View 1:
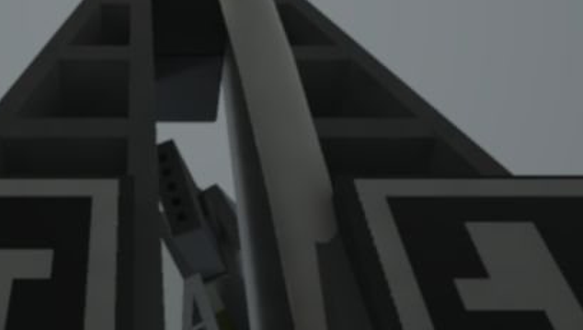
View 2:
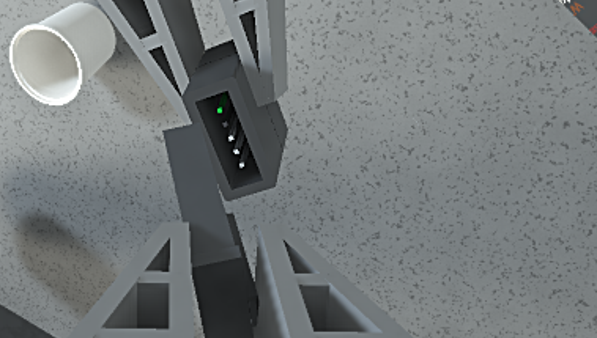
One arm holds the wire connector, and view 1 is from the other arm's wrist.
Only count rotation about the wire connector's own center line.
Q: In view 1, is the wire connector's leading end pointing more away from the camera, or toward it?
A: Toward
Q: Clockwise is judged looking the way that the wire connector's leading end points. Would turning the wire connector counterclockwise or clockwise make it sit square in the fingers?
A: Clockwise
